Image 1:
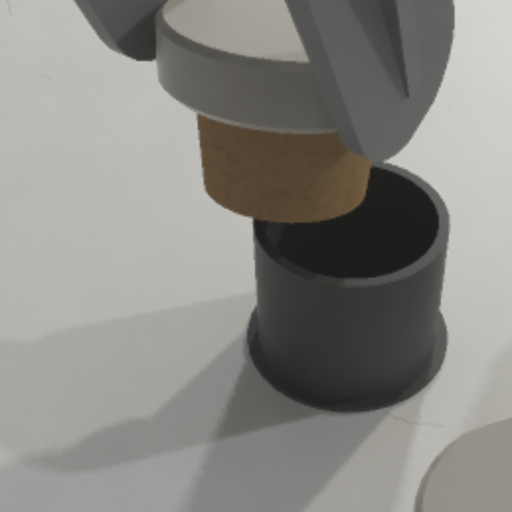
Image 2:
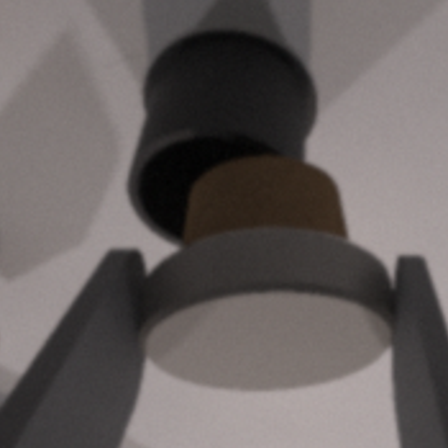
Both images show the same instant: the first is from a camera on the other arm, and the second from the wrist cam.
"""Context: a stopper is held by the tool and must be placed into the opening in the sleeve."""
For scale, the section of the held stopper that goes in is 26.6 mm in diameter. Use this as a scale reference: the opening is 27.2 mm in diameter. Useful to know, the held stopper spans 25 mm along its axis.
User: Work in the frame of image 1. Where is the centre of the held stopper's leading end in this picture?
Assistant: (285, 185)

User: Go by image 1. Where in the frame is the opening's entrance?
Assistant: (351, 218)

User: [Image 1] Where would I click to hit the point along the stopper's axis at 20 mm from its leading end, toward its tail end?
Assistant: (290, 53)

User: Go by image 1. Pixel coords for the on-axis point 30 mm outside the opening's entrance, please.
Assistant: (357, 43)

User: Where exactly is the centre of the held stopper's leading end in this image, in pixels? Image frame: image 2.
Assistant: (265, 199)

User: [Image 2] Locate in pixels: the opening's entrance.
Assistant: (215, 196)

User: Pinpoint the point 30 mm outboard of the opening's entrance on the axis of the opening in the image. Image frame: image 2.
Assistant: (191, 344)

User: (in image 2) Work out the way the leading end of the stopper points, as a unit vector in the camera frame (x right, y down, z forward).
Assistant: [-0.06, -0.79, 0.62]

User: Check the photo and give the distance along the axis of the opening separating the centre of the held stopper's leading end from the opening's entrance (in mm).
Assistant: 5 mm

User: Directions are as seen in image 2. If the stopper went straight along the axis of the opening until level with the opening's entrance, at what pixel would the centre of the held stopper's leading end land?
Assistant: (267, 177)

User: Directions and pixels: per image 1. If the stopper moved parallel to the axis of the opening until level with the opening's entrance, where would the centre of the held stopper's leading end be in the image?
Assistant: (285, 212)

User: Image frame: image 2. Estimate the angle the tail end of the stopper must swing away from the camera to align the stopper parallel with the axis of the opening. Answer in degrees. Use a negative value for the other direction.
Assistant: -12

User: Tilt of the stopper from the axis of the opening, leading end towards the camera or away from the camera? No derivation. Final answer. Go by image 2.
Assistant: towards

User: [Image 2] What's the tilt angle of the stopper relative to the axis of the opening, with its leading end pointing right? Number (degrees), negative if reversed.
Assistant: -6

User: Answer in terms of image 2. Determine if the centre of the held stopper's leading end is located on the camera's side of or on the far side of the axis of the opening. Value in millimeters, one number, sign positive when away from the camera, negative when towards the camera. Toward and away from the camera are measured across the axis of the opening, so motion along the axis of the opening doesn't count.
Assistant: -6

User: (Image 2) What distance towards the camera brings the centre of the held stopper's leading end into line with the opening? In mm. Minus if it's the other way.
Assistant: -6

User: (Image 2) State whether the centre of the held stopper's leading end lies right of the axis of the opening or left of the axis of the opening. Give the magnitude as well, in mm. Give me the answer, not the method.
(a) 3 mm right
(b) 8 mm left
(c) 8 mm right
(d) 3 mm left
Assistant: c

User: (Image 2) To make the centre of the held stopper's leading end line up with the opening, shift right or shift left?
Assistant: left
